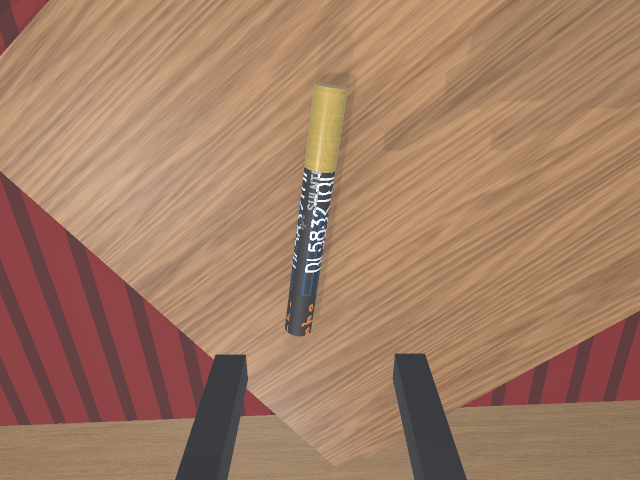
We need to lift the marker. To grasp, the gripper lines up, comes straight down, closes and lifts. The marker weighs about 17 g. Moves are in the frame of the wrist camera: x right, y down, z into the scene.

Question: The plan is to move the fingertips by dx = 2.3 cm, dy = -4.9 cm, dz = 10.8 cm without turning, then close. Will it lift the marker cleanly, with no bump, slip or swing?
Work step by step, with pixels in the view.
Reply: Open fingertips: (322, 216) and (401, 216)
Their height above the table: 0.5 cm
Way in: a finger hits the marker at (313, 219).
Answer: No.

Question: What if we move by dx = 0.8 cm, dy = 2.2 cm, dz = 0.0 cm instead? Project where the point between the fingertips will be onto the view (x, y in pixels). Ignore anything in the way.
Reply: (348, 436)

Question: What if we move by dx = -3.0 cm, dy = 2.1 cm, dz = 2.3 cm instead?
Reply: (234, 403)

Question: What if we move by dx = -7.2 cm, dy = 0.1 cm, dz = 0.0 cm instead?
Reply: (78, 367)

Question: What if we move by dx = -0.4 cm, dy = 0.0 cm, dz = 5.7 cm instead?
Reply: (311, 325)

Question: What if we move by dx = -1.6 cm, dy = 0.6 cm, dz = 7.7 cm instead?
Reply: (286, 330)

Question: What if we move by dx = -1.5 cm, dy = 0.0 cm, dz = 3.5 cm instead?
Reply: (279, 337)

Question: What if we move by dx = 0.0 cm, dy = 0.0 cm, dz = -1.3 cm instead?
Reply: (320, 376)

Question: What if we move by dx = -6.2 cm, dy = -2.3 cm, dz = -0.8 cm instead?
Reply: (98, 287)
